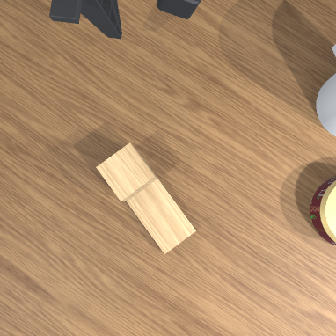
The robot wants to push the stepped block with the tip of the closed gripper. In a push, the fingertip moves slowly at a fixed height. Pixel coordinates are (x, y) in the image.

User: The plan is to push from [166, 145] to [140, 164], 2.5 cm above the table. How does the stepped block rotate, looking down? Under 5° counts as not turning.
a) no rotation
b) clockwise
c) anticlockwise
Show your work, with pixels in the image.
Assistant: In the image, it goes mostly left.
The center of mass is at [138, 185].
The push's line passes above the center of mass.
Pushing left, above the center of mass, turns it counterclockwise.
Answer: c
